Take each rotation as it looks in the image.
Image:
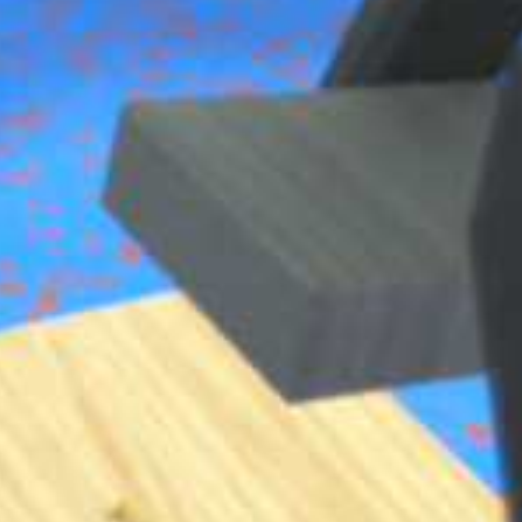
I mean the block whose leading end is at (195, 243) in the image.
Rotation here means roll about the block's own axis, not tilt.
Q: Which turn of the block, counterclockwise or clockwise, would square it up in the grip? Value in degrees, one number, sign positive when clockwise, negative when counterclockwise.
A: 1
